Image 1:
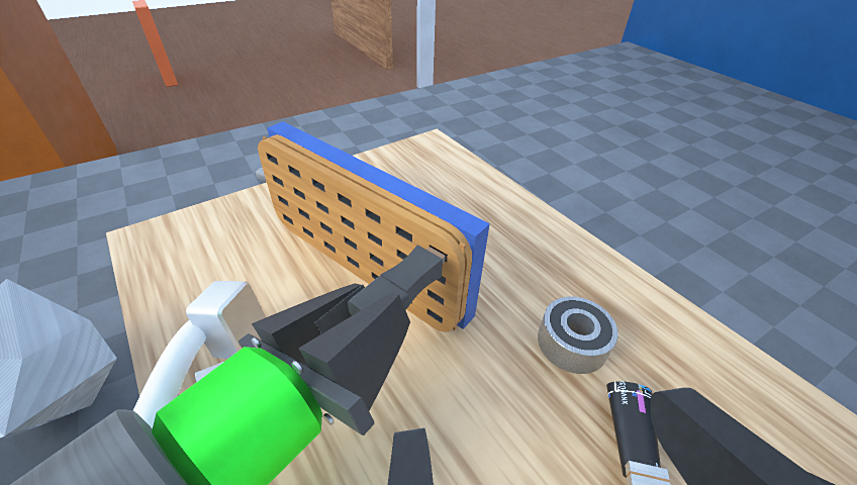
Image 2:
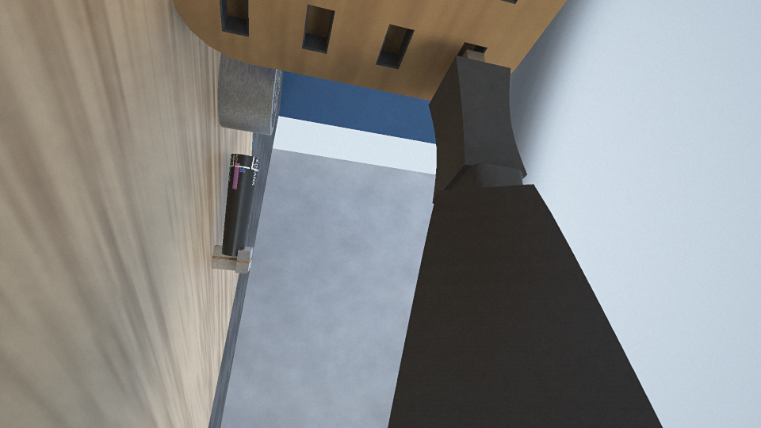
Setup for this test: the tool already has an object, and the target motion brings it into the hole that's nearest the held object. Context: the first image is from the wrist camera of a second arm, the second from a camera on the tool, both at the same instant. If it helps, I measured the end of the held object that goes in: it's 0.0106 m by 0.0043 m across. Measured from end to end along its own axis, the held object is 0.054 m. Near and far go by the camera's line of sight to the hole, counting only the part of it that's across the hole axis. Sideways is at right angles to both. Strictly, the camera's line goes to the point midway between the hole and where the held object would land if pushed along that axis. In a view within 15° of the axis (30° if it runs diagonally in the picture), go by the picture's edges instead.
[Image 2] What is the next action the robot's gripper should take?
It's lined up and straight, so guide it straight in.
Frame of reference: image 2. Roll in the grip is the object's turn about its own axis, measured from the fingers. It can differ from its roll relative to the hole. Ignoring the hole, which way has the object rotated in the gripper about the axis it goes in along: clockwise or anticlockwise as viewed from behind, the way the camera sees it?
clockwise
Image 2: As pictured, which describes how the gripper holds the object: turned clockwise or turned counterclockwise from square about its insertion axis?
It's held turned clockwise from square.
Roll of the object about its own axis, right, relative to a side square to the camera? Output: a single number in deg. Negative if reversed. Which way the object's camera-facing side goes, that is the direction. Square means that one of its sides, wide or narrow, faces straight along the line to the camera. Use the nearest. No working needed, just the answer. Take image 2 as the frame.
29
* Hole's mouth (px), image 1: (438, 253)
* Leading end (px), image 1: (437, 254)
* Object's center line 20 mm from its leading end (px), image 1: (412, 275)
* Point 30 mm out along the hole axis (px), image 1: (400, 286)
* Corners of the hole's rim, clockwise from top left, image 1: (429, 245), (446, 254), (446, 261), (429, 252)
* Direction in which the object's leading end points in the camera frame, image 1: [0.63, -0.51, 0.59]
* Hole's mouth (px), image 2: (464, 64)
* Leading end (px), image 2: (465, 66)
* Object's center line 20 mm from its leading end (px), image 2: (471, 134)
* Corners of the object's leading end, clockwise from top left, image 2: (466, 49), (482, 53), (464, 83), (448, 79)
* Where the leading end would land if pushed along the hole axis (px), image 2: (465, 64)
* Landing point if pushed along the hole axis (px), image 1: (438, 253)
